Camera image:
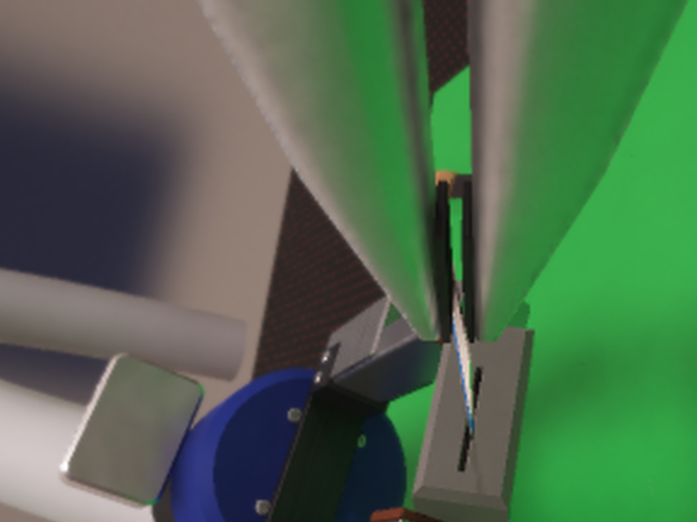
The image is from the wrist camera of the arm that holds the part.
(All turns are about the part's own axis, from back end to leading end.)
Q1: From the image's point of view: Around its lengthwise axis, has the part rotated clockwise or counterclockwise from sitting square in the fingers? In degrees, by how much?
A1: 11° counterclockwise
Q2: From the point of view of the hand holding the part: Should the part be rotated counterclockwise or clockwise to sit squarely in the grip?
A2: Clockwise
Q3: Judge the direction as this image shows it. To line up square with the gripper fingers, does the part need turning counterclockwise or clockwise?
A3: Clockwise
